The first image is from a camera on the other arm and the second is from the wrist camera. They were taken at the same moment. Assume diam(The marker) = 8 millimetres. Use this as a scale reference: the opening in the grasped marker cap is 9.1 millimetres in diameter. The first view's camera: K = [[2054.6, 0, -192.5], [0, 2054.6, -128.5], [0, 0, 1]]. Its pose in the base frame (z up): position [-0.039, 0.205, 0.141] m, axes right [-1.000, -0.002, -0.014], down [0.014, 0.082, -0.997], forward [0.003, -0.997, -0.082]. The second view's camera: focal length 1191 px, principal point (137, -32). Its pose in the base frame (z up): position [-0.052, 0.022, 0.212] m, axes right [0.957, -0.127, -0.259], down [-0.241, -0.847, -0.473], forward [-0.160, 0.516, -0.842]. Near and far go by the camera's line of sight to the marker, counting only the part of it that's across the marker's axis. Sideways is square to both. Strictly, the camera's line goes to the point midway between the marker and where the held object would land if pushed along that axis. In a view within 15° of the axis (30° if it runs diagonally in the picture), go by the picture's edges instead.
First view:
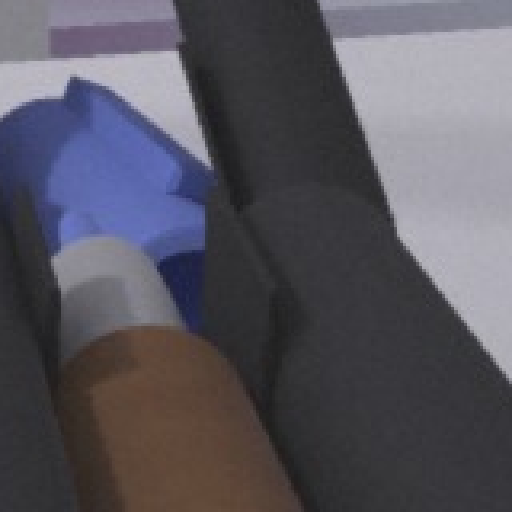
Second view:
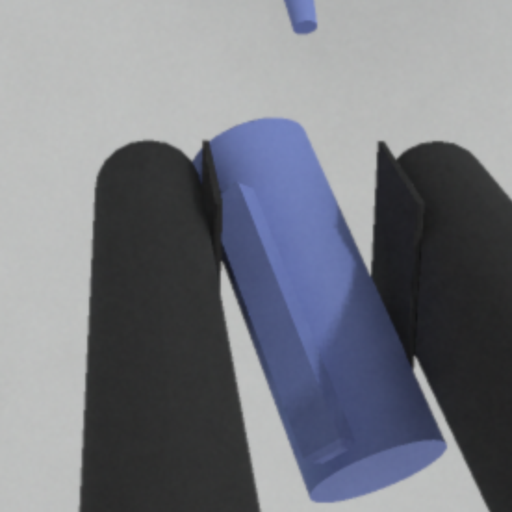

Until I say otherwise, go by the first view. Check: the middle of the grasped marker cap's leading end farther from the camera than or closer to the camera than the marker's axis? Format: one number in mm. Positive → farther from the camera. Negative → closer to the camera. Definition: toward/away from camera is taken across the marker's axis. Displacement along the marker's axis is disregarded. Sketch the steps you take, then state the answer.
The first view: leading end at (190, 313), marker at (76, 227)
The second view: leading end at (247, 151), marker at (305, 27)
Let g be the gap along the axis, d the offset away from the first view's camera, and s the offset to the right in the first view
s ≈ 4.8 mm
In the first view it looks -7.9 mm out along the axis: 0.37 g - 0.93 d + 0.04 s = -7.9
In the second view it looks 11.0 mm out along the axis: 0.84 g + 0.51 d - 0.18 s = 11.0
Solving: g = 7.1 mm, d = 11.5 mm
Final answer: 11.5
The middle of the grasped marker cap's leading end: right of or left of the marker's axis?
Right
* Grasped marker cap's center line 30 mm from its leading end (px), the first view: (55, 177)
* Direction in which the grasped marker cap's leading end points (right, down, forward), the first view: [0.19, 0.17, -0.97]
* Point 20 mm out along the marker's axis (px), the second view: (347, 216)
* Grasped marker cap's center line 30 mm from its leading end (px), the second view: (367, 444)
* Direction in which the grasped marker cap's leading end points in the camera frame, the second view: [-0.29, -0.74, 0.61]
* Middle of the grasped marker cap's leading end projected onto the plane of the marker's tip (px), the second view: (236, 92)
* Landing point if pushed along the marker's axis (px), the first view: (210, 356)
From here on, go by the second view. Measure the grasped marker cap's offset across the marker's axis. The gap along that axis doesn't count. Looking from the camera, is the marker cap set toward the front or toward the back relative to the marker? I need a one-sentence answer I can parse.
It is set toward the back.
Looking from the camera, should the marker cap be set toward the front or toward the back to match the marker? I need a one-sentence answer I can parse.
It should be set toward the front.
